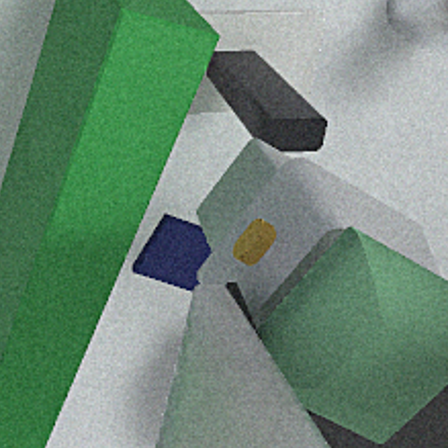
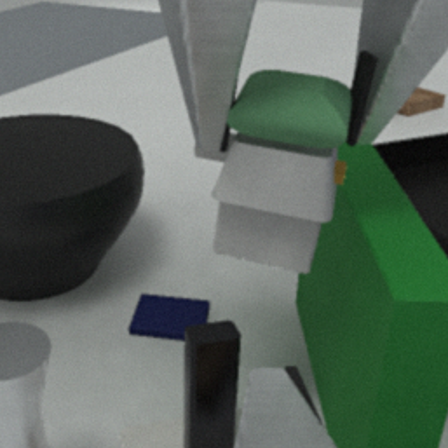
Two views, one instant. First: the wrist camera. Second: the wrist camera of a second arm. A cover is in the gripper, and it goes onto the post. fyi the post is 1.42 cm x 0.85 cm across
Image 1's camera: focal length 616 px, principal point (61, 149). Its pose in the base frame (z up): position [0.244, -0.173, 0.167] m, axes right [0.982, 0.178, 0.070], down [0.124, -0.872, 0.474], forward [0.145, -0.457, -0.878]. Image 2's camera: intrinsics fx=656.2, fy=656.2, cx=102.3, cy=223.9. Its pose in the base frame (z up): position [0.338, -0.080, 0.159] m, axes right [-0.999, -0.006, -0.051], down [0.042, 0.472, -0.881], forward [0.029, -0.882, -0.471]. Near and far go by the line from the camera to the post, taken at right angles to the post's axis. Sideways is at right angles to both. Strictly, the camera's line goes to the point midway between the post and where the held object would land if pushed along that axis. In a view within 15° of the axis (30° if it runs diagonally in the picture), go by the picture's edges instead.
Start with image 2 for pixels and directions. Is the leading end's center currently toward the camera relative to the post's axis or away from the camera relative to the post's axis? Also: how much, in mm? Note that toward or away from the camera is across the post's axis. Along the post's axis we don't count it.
6.5 mm away
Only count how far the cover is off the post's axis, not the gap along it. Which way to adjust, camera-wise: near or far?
Near.
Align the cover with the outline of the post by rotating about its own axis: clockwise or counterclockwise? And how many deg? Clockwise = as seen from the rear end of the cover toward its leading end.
30° counterclockwise
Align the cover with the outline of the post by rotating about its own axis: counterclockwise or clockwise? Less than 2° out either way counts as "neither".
counterclockwise
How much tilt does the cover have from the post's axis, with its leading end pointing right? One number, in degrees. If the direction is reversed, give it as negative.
-6
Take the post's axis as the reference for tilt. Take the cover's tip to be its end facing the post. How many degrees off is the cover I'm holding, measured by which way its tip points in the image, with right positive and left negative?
-6°
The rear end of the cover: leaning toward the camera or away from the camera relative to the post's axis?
toward
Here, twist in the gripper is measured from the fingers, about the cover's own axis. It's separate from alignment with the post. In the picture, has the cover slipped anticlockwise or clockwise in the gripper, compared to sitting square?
clockwise
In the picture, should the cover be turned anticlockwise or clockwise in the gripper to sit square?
anticlockwise
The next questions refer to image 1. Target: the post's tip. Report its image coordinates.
(294, 135)
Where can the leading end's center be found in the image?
(274, 204)
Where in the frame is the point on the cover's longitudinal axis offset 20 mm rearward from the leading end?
(313, 264)
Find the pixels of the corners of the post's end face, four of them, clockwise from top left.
(266, 119), (329, 117), (321, 151), (260, 153)
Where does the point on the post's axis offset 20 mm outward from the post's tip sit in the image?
(335, 182)
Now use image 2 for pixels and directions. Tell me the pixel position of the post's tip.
(212, 332)
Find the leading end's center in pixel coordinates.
(264, 244)
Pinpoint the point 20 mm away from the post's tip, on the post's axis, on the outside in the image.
(214, 270)
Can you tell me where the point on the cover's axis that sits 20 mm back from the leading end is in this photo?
(278, 176)
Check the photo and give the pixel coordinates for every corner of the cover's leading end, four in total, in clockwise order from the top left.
(225, 217), (315, 236), (309, 275), (211, 252)
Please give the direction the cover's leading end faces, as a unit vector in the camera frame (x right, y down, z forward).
[-0.03, 0.84, 0.53]
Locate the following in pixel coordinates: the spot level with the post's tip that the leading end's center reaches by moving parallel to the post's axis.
(258, 321)
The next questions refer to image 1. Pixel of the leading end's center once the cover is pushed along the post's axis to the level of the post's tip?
(232, 143)
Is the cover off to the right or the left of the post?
It's off to the left.
